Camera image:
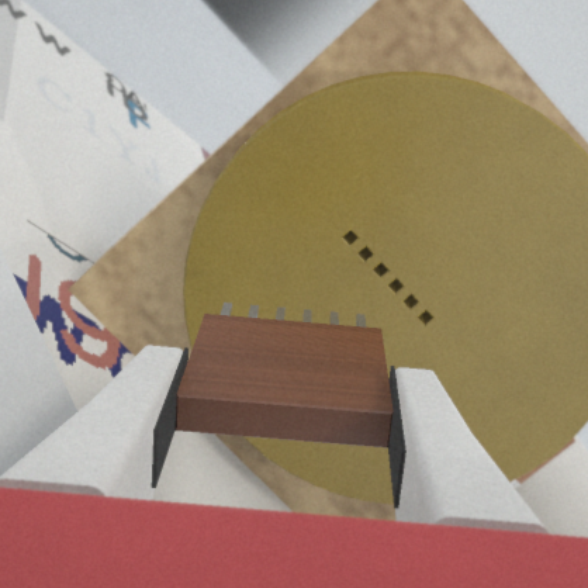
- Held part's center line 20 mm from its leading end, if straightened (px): [285, 357]

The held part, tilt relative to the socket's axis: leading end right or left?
Left

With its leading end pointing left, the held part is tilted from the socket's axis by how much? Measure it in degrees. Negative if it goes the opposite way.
2
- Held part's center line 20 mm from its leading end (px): [289, 363]

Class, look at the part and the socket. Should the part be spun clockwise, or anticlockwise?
clockwise
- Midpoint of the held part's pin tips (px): [294, 312]
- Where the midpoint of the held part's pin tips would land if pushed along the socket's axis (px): [303, 265]
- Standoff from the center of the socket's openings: 28 mm
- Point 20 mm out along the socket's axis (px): [392, 311]
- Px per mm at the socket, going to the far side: 4.2

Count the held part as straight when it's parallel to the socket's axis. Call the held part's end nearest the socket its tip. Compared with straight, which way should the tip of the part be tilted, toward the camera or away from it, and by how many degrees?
Away from the camera, 3°
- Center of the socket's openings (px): [388, 278]

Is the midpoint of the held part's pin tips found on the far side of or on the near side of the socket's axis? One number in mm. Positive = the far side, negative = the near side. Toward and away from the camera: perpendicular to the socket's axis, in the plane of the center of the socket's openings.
-2

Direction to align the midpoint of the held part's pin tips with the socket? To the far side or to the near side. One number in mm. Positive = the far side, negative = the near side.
2
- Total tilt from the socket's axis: 4°
